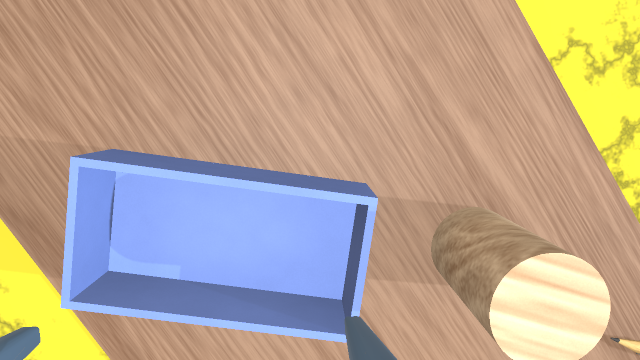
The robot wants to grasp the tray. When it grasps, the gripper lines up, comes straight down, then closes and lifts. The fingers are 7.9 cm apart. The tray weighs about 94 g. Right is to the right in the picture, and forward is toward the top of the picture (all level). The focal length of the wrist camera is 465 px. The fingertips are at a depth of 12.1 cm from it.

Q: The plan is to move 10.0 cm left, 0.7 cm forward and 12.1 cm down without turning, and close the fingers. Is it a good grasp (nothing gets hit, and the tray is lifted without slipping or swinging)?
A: Yes.

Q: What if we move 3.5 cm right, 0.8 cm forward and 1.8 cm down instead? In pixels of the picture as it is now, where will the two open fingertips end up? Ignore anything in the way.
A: (192, 280) and (457, 272)

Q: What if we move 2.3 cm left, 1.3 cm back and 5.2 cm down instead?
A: (60, 302) and (273, 295)
